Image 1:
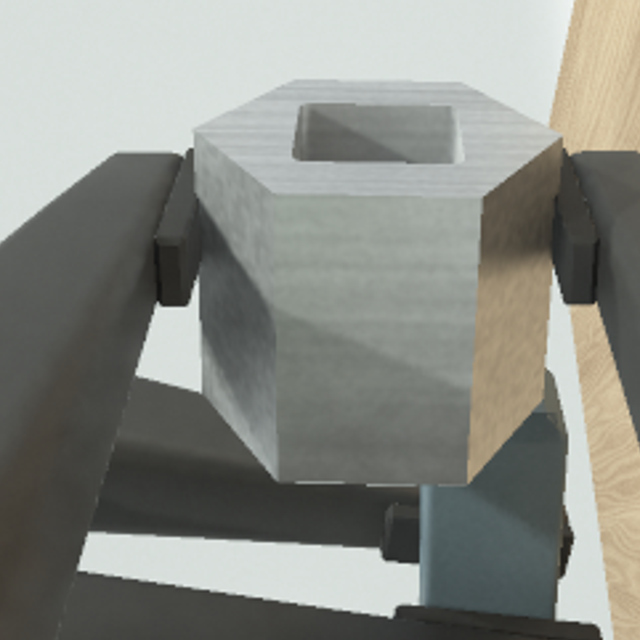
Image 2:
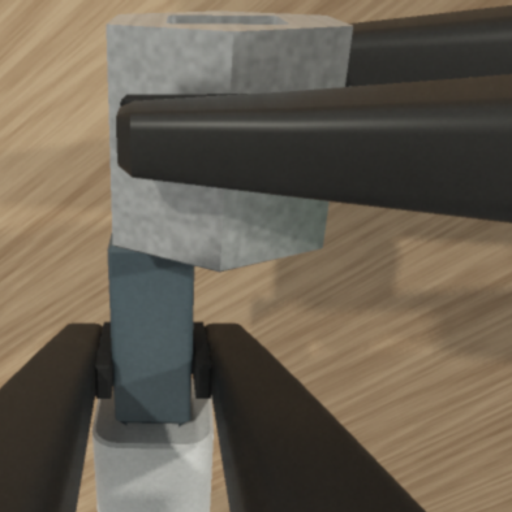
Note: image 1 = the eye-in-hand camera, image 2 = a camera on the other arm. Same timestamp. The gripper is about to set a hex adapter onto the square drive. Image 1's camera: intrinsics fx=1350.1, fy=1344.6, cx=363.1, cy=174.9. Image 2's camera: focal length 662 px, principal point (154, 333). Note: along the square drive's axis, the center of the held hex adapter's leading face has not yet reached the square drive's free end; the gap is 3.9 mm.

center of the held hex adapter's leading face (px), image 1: (372, 399)
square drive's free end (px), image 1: (494, 386)
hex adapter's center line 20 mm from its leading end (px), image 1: (376, 187)
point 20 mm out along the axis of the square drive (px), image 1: (503, 190)
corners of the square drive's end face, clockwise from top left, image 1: (436, 358), (544, 359), (557, 417), (440, 416)
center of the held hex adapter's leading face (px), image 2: (214, 227)
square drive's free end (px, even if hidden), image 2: (152, 224)
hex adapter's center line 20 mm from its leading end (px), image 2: (222, 64)
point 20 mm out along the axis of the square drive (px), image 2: (151, 83)
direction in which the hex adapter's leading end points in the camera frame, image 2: [0.00, 0.87, 0.49]
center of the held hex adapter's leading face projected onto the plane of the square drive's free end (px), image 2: (213, 254)
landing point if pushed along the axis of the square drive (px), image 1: (372, 437)
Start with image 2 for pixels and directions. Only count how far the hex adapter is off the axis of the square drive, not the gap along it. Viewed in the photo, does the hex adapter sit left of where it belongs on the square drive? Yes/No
No
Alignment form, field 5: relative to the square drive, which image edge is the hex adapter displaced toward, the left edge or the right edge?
Right edge
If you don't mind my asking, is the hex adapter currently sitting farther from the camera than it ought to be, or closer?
closer
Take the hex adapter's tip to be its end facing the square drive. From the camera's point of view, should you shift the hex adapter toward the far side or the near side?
The far side
